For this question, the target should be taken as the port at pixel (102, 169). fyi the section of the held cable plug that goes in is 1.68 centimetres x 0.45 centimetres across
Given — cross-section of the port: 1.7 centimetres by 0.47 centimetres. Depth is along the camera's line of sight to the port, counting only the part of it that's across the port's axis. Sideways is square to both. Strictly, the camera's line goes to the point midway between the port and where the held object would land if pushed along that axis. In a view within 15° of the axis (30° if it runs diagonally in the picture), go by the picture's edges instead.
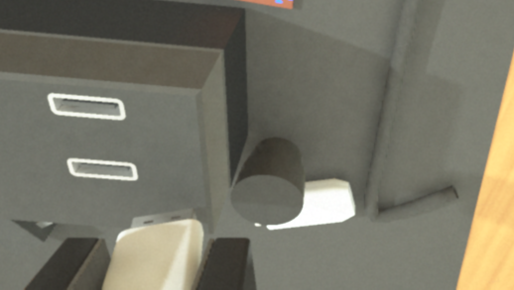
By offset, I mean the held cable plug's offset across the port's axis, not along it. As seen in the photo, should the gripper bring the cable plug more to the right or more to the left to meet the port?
It should bring it more to the left.
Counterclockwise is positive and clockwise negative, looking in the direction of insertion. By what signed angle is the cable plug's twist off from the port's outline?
+5.8°
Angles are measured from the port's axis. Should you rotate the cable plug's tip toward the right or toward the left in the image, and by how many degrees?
Toward the right, 8.4°
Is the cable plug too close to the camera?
No.
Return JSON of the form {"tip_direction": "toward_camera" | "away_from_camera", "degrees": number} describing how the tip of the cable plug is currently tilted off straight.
{"tip_direction": "away_from_camera", "degrees": 11.6}
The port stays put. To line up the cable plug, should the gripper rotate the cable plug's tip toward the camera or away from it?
Rotate the tip 11.6° toward the camera.
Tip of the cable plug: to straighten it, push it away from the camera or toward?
Toward
